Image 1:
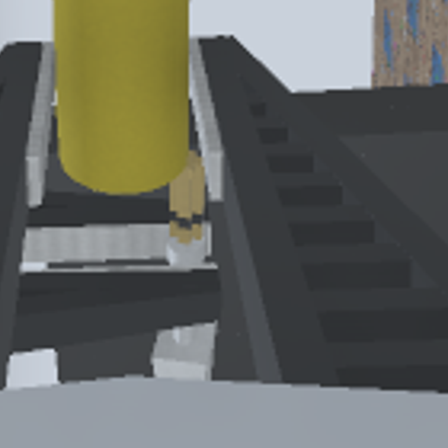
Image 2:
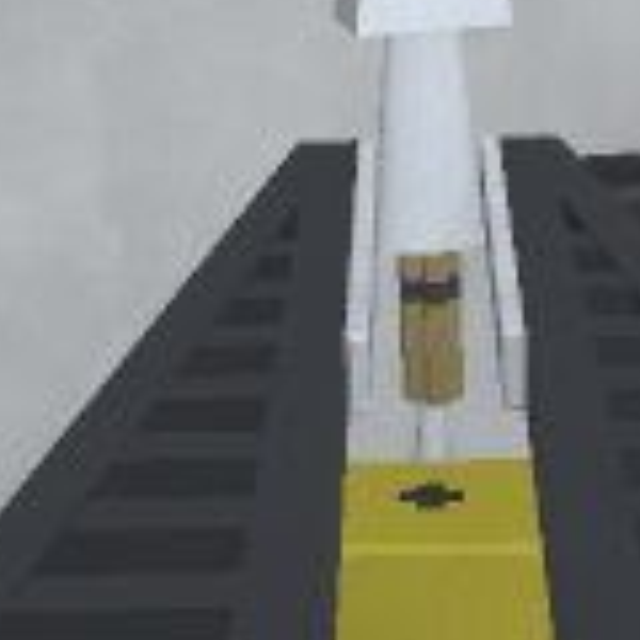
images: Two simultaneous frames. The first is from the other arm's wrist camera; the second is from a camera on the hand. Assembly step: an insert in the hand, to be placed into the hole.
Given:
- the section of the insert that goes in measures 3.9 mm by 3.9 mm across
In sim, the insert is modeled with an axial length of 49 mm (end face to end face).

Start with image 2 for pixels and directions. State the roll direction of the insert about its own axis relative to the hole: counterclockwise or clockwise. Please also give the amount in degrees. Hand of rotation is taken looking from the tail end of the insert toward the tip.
16° counterclockwise

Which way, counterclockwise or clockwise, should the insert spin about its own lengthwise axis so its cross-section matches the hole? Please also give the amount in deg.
16° clockwise

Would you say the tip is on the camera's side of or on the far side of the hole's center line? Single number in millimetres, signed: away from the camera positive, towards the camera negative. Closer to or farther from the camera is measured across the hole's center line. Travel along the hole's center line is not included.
7.3

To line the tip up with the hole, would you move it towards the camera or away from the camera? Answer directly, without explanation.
towards

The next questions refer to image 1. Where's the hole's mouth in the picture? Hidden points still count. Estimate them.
[126, 134]

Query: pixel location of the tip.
[187, 159]

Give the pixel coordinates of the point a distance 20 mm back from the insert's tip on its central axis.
[186, 293]

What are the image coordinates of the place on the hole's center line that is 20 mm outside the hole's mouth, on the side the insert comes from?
[127, 271]

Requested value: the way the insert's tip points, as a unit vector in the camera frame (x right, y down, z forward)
[-0.02, -0.90, -0.43]

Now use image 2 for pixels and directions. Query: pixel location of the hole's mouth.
[430, 496]

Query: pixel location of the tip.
[433, 397]

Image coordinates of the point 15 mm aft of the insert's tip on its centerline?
[426, 183]

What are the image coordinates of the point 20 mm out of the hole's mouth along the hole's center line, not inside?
[421, 201]

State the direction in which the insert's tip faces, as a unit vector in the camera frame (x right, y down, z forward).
[0.04, 0.98, 0.17]

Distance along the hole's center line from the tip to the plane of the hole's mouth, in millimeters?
4.1 mm

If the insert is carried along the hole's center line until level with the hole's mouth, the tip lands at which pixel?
[435, 454]

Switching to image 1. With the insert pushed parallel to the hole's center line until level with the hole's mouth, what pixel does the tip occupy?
[187, 130]
